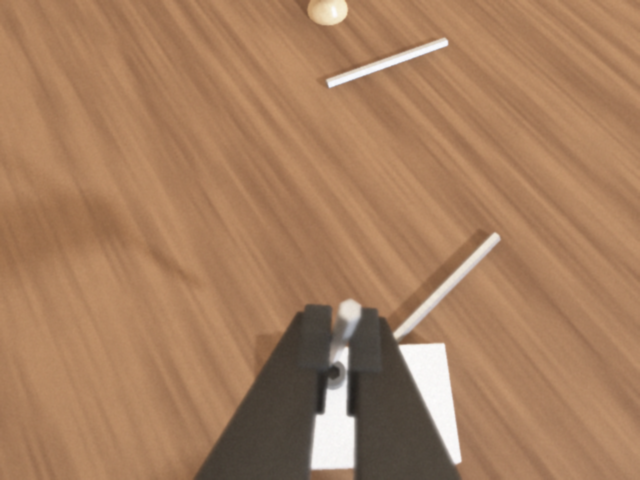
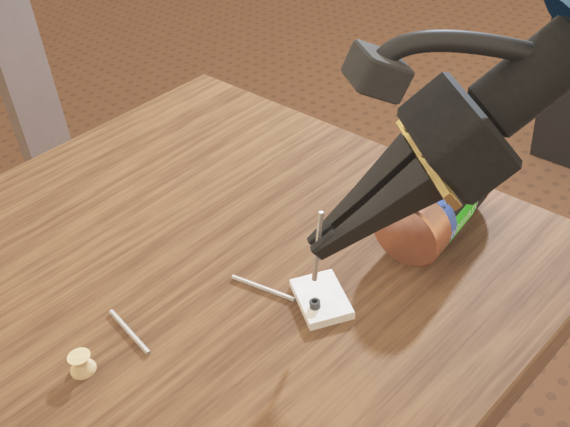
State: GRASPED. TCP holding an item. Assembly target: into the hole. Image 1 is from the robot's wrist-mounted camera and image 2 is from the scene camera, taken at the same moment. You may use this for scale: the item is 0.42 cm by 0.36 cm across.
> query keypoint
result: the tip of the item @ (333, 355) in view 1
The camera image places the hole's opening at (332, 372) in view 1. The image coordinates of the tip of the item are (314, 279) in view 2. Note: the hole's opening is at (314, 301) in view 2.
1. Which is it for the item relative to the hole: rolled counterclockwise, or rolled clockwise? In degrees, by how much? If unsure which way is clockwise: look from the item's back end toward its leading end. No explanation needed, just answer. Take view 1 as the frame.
6° clockwise
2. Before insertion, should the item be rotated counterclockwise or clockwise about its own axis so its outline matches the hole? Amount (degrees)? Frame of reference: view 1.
6° counterclockwise
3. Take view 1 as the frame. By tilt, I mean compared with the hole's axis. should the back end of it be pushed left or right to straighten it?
left
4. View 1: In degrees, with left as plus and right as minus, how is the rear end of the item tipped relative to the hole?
-2°
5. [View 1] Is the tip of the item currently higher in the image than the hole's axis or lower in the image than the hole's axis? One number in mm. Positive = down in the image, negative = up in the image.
0.9
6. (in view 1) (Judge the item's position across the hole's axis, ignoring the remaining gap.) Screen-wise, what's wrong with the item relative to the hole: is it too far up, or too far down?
It's too far down on the screen.
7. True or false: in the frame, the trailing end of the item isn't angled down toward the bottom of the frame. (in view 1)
False
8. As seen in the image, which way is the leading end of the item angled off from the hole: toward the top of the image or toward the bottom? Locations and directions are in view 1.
top
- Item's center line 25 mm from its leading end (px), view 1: (338, 341)
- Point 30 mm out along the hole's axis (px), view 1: (333, 344)
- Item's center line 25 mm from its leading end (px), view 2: (317, 253)
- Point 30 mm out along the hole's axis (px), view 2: (312, 272)
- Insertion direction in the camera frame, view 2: [0.08, 0.80, 0.60]
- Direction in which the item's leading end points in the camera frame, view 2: [-0.06, 0.84, 0.54]
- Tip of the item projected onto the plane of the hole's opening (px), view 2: (315, 300)
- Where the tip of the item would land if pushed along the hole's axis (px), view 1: (332, 375)
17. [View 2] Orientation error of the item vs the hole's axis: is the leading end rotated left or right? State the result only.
Left
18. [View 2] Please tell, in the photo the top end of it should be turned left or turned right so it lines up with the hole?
left
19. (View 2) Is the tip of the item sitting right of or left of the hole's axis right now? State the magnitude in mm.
0.9 mm right
